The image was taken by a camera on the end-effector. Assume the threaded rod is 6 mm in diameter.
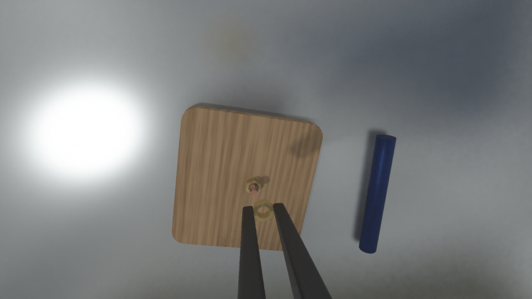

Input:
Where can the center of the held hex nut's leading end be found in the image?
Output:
(262, 207)
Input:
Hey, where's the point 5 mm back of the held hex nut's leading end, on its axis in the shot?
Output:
(263, 212)
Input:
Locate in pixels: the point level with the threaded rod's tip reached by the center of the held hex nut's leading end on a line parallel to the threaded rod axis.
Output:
(257, 179)
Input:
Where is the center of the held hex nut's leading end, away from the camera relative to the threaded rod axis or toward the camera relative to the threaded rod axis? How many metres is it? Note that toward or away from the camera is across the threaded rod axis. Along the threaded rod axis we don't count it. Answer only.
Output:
toward, 0.010 m
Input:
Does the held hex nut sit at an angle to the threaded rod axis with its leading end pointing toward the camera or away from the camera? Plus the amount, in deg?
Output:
Hard to tell from this view: probably between 26° toward and 6° away. A closer look or another angle would help.
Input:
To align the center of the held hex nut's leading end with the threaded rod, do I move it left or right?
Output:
left
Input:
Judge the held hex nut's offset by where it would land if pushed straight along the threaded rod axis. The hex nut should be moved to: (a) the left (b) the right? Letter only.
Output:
a
